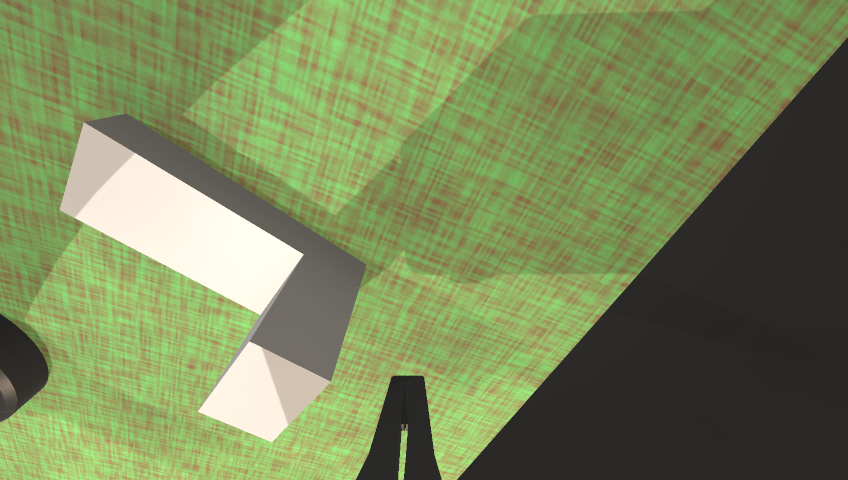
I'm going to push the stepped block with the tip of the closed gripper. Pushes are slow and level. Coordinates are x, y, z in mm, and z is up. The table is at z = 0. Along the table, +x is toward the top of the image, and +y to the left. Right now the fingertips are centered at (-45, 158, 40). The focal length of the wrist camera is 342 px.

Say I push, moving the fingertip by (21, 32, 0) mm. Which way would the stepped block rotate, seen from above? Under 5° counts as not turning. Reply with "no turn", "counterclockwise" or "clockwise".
no turn
